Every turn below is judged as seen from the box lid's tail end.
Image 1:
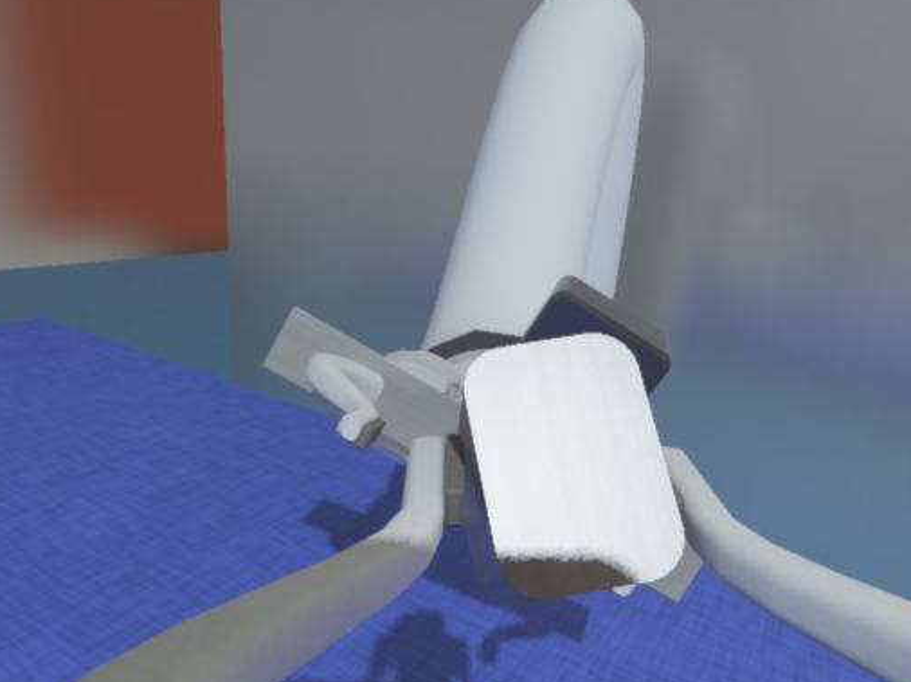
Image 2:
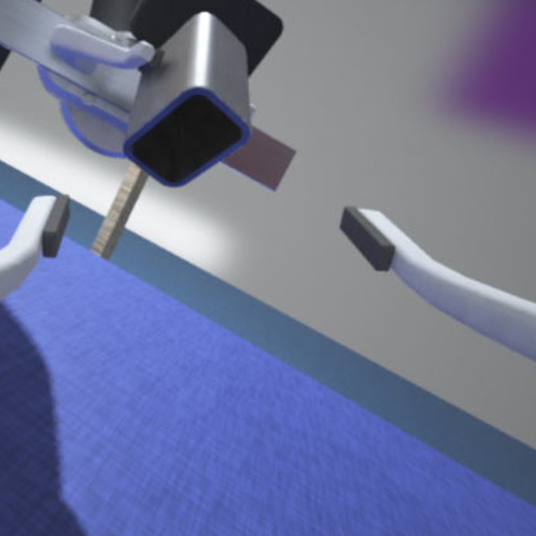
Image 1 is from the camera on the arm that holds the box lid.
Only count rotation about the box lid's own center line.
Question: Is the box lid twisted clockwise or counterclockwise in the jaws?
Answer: counterclockwise
